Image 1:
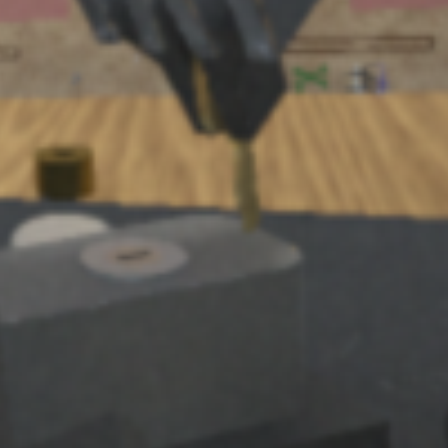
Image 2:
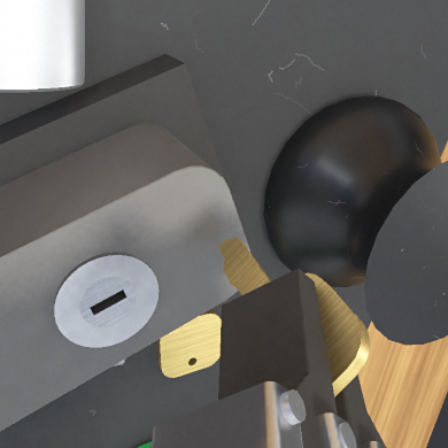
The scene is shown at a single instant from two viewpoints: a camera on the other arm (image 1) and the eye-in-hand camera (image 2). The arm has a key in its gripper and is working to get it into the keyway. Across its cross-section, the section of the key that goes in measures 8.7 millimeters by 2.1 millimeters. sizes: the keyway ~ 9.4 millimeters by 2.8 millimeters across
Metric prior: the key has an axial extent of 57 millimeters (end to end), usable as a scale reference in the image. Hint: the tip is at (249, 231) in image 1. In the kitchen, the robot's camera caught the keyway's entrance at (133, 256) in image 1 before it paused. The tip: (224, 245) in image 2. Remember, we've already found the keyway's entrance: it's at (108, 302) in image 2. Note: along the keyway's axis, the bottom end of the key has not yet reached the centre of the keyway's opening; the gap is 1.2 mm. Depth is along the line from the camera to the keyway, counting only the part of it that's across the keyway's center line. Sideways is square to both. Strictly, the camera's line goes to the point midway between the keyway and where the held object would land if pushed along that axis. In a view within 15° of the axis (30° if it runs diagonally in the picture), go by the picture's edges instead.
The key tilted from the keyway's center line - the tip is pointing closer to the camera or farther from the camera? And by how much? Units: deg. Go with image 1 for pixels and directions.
2.0 degrees farther
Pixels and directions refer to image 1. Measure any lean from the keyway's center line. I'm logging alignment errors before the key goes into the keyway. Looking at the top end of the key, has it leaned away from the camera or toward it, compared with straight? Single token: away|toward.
toward
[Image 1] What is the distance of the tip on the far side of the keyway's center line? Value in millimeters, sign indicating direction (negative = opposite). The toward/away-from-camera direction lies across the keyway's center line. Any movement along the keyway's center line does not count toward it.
16
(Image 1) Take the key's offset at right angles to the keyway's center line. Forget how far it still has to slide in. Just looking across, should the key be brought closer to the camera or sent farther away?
closer
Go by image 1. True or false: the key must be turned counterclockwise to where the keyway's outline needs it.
False
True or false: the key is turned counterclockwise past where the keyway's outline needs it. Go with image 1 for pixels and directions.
True
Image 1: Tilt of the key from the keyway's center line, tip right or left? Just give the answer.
Right
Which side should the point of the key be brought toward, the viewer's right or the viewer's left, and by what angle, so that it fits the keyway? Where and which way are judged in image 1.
The viewer's left, 5.2°
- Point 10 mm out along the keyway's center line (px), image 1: (131, 219)
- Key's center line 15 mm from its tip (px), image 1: (243, 178)
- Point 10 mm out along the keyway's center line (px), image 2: (118, 324)
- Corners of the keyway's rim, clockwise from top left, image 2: (89, 307), (123, 289), (127, 297), (93, 315)
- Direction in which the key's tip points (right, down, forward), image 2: [-0.34, -0.35, 0.87]
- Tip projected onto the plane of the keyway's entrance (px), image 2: (222, 243)
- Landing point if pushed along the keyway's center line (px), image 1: (249, 235)
